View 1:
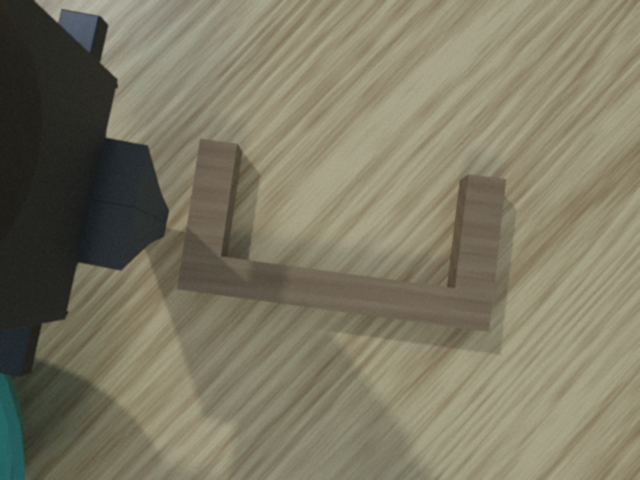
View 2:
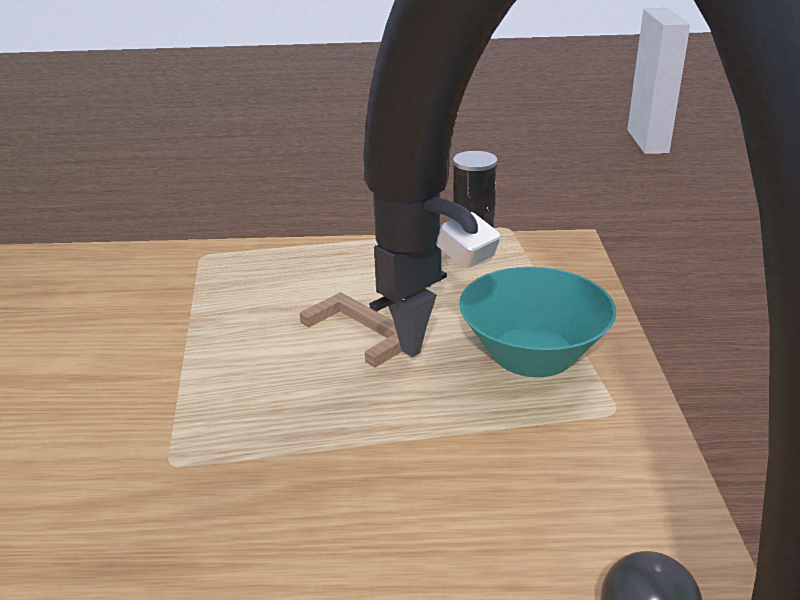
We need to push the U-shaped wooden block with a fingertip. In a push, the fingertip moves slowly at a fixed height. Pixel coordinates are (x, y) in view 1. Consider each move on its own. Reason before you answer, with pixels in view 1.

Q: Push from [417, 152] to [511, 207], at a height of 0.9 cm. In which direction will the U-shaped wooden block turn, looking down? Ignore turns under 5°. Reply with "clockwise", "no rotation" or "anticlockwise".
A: Center of mass: [338, 259]
Looking along the push, its line passes 5.5 cm left of the center of mass.
Pushing on the left turns it clockwise.
Answer: clockwise

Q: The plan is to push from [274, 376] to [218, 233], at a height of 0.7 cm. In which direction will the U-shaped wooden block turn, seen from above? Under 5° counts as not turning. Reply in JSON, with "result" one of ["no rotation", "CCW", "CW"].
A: Center of mass: [338, 259]
Looking along the push, its line passes 4.3 cm left of the center of mass.
Pushing on the left turns it clockwise.
Answer: {"result": "CW"}
